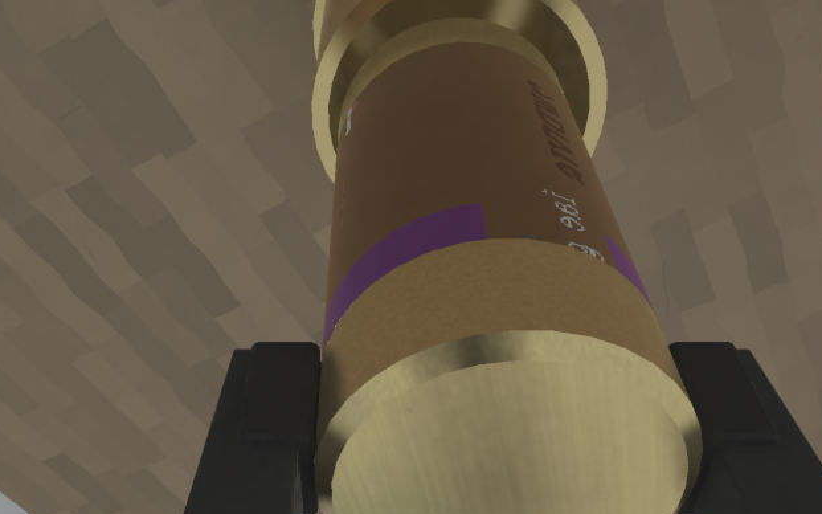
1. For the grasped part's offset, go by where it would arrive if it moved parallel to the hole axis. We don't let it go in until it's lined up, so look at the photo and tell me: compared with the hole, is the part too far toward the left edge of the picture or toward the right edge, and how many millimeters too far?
Toward the left edge, 2 mm
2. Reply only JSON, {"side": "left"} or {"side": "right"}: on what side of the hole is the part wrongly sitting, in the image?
{"side": "left"}
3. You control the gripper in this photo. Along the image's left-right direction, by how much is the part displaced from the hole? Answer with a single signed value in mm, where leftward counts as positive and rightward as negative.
+2 mm
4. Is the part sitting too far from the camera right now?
Yes
